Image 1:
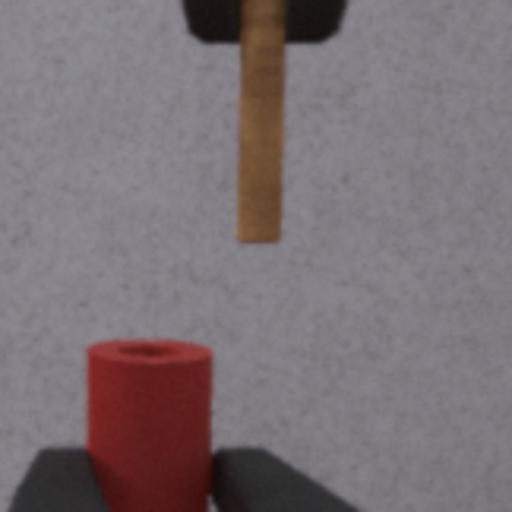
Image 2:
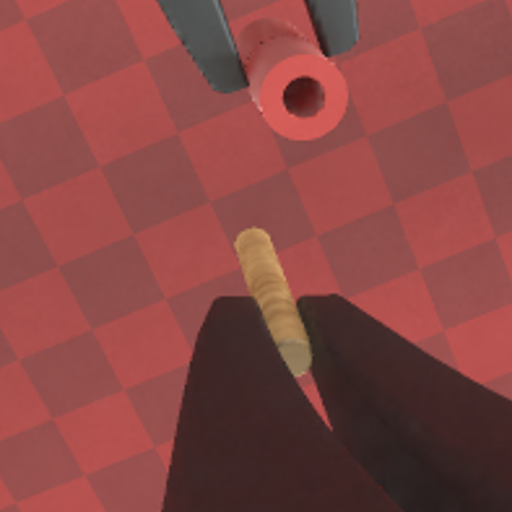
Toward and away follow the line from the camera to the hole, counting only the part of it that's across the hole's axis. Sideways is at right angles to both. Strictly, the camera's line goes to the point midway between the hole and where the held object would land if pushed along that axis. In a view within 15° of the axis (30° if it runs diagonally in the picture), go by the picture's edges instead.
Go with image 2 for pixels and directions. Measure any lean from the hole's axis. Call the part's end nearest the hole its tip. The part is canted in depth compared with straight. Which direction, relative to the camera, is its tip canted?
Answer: Toward the camera
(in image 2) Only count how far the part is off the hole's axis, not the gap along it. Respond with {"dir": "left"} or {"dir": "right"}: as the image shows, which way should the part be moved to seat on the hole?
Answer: {"dir": "right"}
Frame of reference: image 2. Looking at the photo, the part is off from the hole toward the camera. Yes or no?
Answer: No
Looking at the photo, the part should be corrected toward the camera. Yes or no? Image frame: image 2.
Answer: Yes
